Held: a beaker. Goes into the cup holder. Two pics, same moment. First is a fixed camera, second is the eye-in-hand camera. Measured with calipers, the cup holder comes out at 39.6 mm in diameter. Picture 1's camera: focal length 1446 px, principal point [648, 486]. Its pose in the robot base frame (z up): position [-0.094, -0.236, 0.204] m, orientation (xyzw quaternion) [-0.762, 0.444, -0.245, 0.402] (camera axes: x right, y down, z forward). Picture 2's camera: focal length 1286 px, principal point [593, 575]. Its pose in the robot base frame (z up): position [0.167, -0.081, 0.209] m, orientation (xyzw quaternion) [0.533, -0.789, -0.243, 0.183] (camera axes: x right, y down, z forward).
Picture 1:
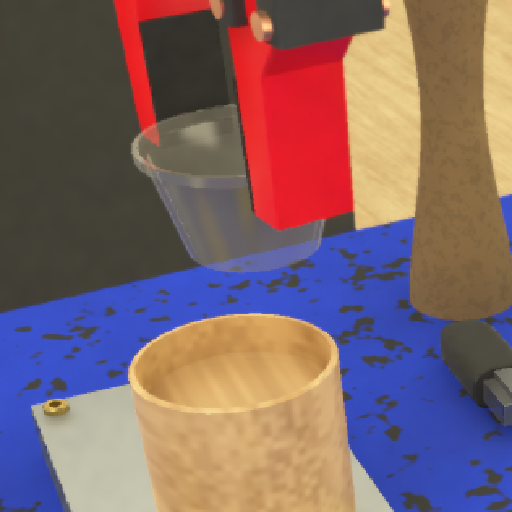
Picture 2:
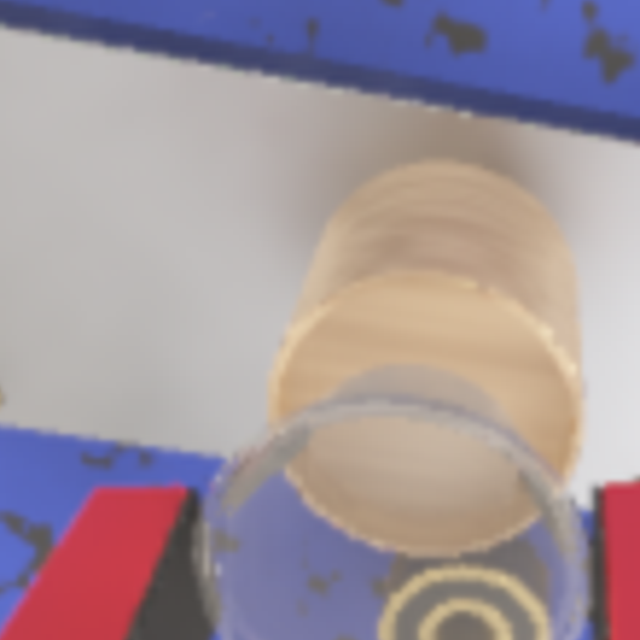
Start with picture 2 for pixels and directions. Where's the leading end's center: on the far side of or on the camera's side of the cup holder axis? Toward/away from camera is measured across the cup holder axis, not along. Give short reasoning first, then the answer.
Picture 2: leading end at [413, 466], cup holder at [426, 425]
Picture 1: leading end at [255, 244], cup holder at [234, 359]
Let g be the gap along the axis, d the offset away from picture 2's camera, and s the offset to the right in picture 2
s ≈ -0.8 mm
In picture 2 it looks 4.9 mm out along the axis: 0.49 g + 0.87 d = 4.9
In picture 1 it looks 22.2 mm out along the axis: 0.88 g - 0.08 d - 0.46 s = 22.2
Solving: g = 24.1 mm, d = -7.9 mm
Final answer: Camera's side
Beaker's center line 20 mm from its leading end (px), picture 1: [241, 149]
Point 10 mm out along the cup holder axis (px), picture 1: [227, 316]
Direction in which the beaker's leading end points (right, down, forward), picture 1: [-0.01, 0.83, 0.56]
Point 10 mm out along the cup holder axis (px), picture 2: [420, 464]
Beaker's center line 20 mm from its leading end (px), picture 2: [397, 568]
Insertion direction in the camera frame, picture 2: [-0.03, -0.58, 0.81]
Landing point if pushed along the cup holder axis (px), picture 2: [429, 371]
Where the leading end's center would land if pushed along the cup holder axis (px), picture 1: [270, 349]
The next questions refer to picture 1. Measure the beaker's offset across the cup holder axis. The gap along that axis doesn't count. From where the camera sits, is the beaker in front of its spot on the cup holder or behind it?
behind
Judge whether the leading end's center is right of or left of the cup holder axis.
Right
